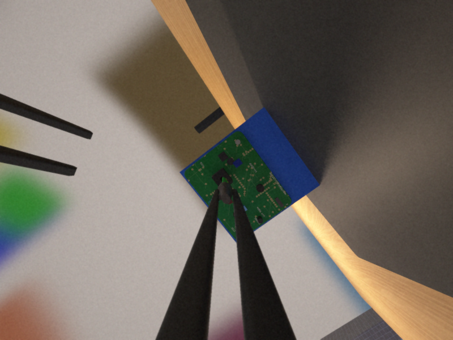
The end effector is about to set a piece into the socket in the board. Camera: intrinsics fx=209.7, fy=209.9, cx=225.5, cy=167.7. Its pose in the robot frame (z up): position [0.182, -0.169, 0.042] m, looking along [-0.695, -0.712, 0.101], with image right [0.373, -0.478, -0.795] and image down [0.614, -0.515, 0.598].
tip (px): (225, 181)
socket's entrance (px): (222, 179)
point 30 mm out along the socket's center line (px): (221, 187)
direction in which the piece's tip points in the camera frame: [0.00, -0.14, 0.99]
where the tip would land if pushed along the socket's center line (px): (226, 178)
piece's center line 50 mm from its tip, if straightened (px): (224, 198)
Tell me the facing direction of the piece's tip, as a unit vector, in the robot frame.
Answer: [-0.78, -0.63, 0.02]
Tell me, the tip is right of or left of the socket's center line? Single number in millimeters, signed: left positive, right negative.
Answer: -3.5
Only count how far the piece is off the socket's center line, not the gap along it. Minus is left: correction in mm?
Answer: -3.5 mm
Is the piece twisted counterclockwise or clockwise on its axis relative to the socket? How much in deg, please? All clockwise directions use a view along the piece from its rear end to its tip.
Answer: Can't tell exactly from this view: somewhere between 18° clockwise and 22° counterclockwise. A closer look or another angle would help.
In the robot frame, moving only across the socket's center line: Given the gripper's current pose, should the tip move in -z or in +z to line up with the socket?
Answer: +z
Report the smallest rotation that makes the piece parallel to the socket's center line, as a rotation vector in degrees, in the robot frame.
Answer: [1, -1, 0]
